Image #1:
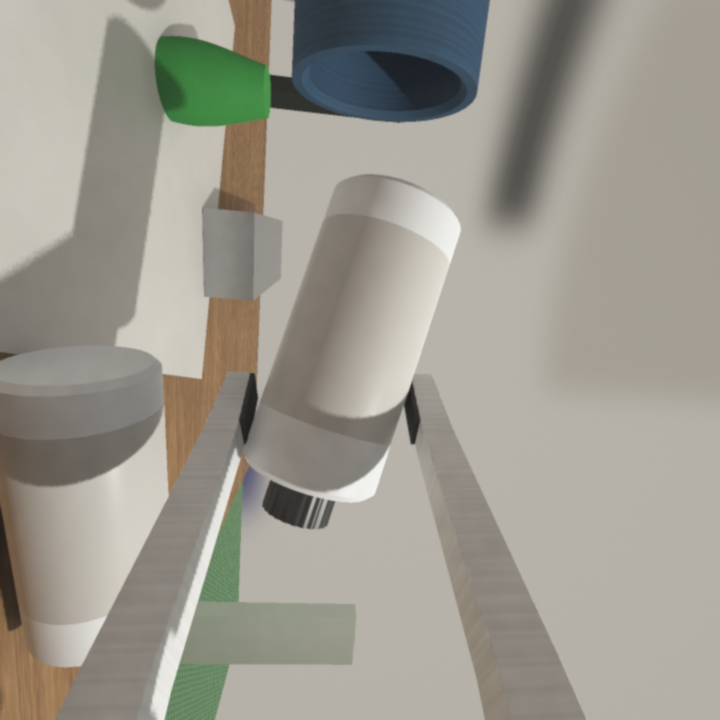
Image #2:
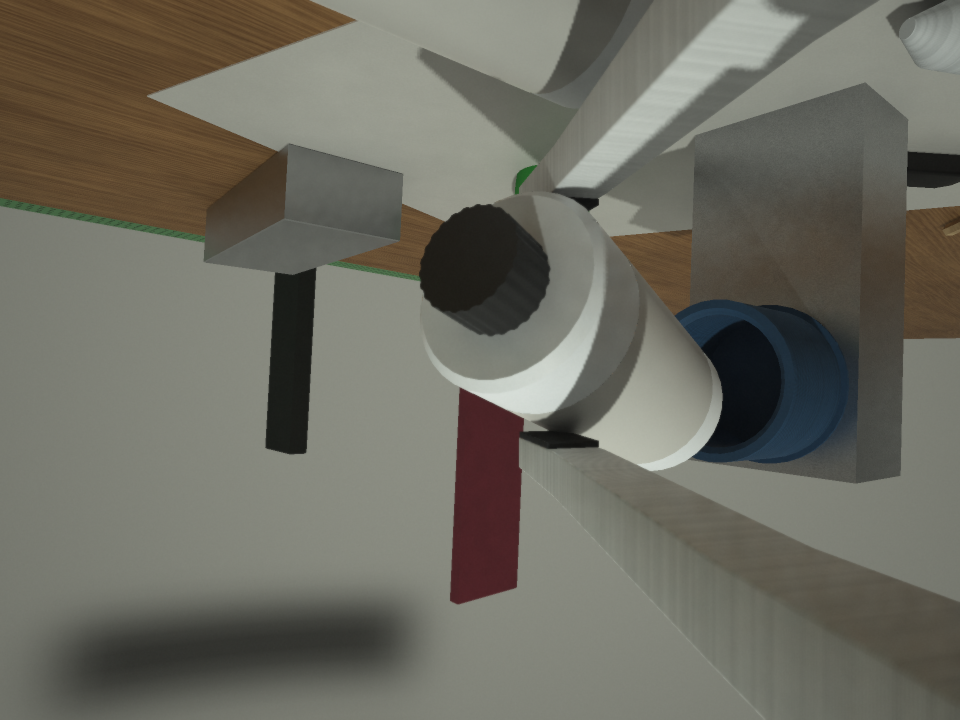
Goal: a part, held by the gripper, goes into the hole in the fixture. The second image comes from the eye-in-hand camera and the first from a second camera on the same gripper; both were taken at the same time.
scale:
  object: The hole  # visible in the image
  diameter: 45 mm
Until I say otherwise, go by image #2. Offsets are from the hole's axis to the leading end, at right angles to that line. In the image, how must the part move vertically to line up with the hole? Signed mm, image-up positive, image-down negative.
+7.8 mm

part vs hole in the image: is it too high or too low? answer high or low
low

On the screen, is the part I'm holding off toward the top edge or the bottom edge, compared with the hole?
bottom

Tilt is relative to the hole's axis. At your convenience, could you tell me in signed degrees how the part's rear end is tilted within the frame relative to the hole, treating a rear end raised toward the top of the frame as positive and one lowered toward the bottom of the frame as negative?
+14.9°

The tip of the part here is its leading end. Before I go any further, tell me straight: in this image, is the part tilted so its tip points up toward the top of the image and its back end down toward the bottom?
No

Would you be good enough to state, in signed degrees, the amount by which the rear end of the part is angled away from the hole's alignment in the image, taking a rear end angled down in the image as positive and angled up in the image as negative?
-14.9°

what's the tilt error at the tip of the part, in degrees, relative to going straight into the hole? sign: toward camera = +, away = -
-16.2°
